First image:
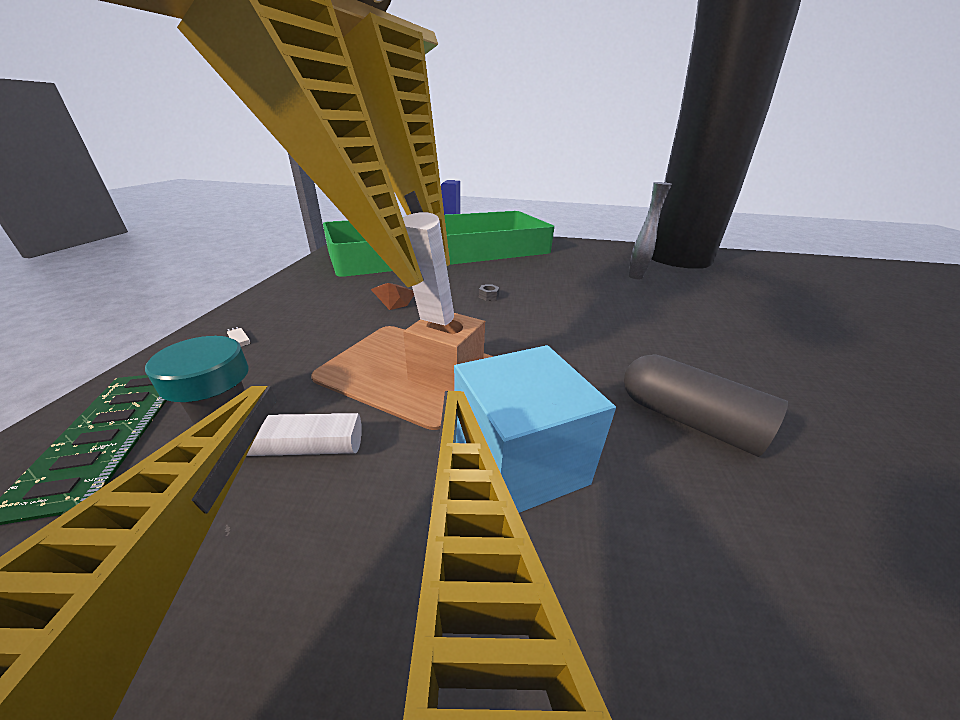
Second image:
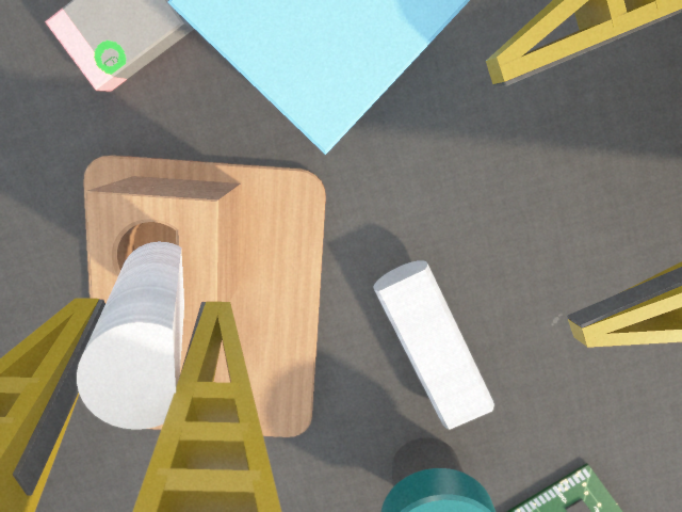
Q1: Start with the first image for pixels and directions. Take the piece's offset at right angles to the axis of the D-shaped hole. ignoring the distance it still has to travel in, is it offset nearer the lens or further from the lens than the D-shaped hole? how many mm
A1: nearer the lens, 2.0 mm

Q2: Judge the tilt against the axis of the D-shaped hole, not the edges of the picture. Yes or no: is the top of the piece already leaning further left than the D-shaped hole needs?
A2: yes

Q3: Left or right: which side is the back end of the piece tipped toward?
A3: Left

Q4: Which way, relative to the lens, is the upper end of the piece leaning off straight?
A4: Toward the lens

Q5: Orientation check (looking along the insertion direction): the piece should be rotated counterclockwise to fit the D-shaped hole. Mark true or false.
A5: False

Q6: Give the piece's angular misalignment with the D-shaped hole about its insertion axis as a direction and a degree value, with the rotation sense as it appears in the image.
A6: anticlockwise 2 deg

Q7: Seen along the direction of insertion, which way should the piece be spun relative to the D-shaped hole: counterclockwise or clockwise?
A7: It should be spun clockwise.

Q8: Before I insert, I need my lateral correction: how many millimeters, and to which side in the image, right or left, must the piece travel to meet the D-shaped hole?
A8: 4.3 mm, right

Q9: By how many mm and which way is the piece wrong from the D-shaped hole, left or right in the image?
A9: 4.3 mm left

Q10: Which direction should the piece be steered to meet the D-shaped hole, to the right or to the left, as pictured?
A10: It should be steered to the right.
